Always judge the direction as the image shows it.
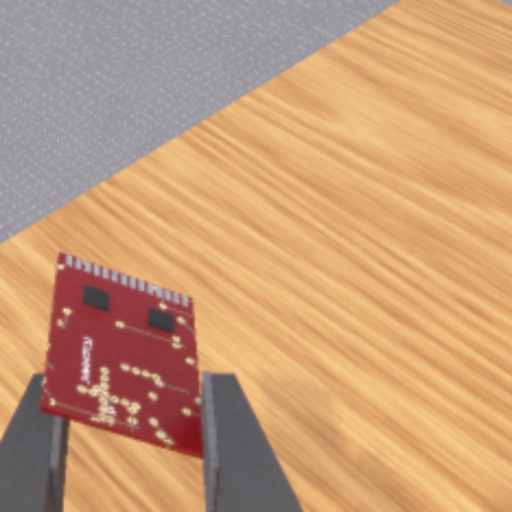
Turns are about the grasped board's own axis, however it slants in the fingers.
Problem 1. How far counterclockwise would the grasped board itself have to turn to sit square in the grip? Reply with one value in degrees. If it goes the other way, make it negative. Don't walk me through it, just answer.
+23
